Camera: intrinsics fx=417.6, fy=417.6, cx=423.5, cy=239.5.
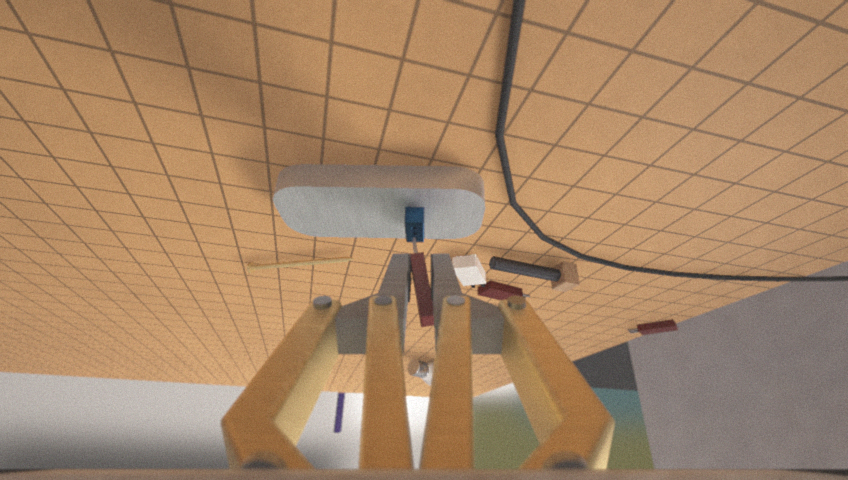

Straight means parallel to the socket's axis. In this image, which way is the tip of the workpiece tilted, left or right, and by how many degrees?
Left, 11 degrees
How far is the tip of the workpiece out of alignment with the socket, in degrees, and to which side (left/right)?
11 degrees, left
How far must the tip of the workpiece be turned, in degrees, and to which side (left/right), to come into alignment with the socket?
11 degrees, right
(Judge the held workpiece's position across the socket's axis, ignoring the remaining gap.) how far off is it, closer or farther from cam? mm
farther, 4.1 mm
